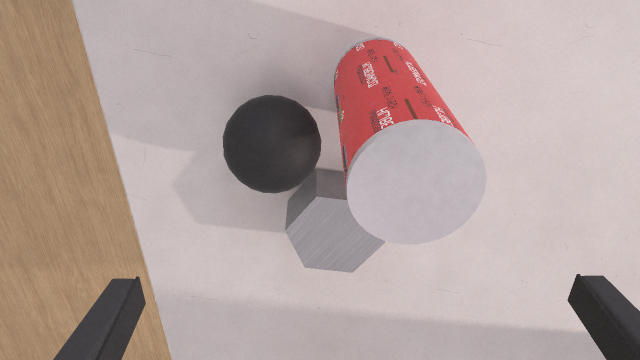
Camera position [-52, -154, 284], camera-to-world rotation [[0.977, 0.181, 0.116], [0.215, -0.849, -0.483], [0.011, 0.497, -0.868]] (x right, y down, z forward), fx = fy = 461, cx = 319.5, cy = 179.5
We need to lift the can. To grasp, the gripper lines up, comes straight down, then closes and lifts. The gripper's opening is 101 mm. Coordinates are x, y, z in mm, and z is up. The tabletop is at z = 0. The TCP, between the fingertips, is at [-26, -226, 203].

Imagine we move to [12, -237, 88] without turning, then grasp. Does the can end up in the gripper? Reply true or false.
true

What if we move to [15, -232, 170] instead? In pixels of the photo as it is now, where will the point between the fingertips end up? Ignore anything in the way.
[470, 248]

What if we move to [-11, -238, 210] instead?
[407, 353]

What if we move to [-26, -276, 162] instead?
[313, 311]

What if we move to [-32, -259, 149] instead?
[307, 248]

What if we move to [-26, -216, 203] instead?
[369, 255]

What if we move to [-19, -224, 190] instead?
[380, 251]

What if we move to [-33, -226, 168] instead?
[326, 203]

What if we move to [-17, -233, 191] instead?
[381, 282]
